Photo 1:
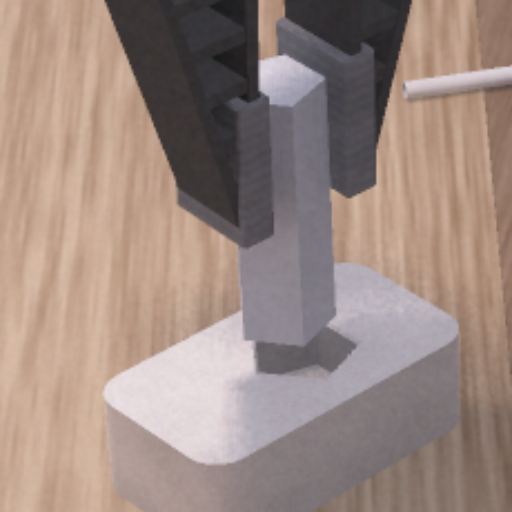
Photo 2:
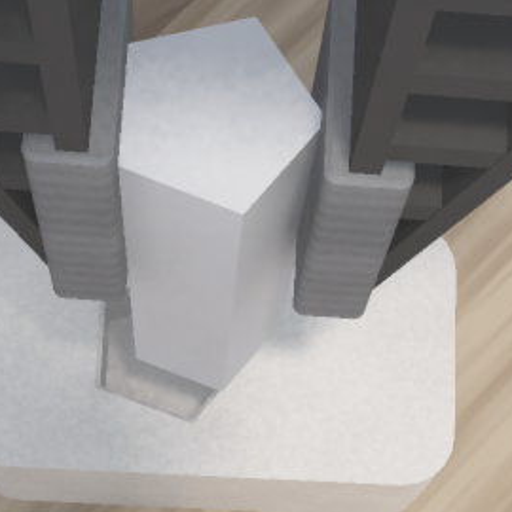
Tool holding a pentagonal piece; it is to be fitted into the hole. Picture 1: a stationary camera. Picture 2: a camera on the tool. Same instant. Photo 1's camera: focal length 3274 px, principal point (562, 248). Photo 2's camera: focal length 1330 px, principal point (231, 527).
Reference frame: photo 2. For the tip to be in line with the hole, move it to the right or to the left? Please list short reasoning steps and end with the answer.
Tip at (202, 318), hole at (169, 340)
Gap along the axis ≈ 9.0 mm
Pushed straight in, it lands at (201, 341)
Its miss has a component of 32.2 px to the right
Scale that way ≈ 7.38 px/mm
Offset = 32.2 / 7.38 = 4.4 mm
Answer: left
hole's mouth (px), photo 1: (302, 347)
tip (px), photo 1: (284, 319)
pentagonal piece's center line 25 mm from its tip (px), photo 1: (278, 212)
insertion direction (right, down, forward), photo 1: [0.00, 0.83, 0.55]
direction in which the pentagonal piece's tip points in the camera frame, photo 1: [0.00, 0.83, 0.55]
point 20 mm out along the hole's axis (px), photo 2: (168, 286)
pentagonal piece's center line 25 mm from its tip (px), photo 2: (207, 241)
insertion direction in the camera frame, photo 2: [-0.04, 0.19, 0.98]
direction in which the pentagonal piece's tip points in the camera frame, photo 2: [-0.04, 0.19, 0.98]
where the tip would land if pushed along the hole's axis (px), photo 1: (286, 356)

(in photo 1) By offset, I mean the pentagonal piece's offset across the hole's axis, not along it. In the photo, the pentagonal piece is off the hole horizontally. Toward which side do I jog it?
The right side

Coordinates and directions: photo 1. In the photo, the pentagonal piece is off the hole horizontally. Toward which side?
The left side
